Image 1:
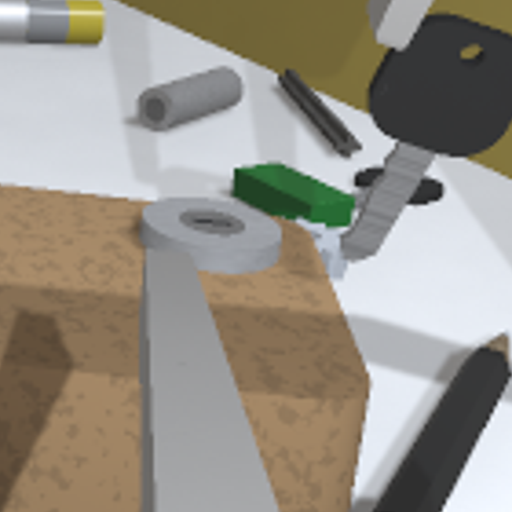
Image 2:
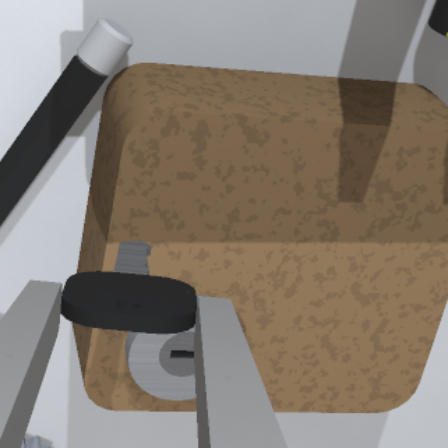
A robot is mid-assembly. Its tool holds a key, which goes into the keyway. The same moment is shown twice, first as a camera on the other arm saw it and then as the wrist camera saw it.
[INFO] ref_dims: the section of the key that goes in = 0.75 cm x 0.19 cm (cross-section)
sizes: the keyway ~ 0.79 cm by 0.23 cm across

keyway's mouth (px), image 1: [211, 222]
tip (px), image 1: [347, 257]
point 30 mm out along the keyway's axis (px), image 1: [231, 80]
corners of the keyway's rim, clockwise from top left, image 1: [192, 218], [230, 222], [231, 226], [192, 222]
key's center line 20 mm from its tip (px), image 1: [399, 170]
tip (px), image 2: [137, 245]
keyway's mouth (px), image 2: [186, 354]
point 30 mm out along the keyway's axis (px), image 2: [216, 443]
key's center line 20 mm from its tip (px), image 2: [133, 271]
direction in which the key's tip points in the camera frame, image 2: [0.07, -0.13, 0.99]
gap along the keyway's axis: 9.9 mm
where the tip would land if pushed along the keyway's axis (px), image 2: [129, 221]
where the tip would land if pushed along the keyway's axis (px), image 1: [339, 309]

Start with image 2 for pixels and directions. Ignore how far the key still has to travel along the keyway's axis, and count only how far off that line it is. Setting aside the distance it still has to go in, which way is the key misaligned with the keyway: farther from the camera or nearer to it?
Nearer

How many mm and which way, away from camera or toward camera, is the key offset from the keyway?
41.2 mm toward the camera.

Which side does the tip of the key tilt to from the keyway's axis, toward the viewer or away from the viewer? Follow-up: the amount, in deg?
21° away

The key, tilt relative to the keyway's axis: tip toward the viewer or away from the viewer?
away

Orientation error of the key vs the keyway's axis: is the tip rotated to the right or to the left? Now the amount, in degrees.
6° right
